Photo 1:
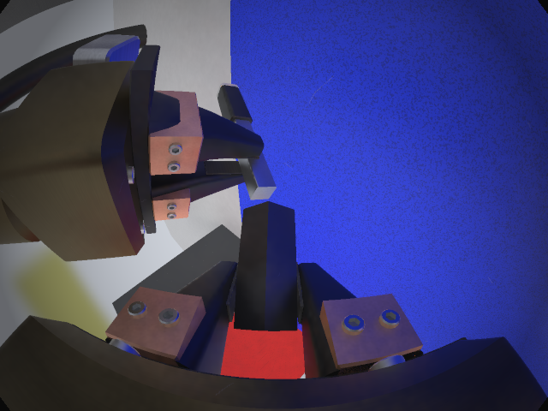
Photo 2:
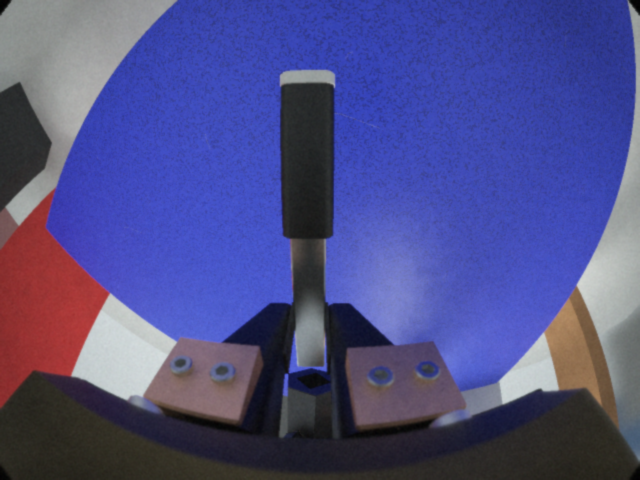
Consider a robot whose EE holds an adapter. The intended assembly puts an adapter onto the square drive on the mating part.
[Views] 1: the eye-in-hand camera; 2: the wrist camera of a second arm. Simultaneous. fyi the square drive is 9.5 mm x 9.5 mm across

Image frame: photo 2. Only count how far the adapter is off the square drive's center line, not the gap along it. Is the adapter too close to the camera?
Yes.
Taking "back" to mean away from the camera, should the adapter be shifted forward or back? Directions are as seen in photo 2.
back
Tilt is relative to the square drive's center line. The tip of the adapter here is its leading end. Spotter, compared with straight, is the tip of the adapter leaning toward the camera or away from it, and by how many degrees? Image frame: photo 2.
Away from the camera, 20°
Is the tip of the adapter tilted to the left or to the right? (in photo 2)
The tip is tilted to the right.
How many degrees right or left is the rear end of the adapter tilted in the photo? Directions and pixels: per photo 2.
4° left.
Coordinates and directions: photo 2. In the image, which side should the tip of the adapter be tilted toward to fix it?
Left
